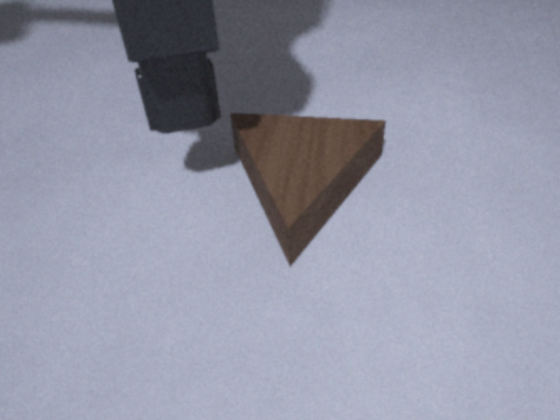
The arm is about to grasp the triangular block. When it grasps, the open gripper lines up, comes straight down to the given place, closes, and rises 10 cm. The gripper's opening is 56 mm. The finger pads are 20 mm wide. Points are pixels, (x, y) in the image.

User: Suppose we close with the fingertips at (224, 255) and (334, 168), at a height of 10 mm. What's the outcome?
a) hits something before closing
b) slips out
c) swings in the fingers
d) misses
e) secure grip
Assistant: a
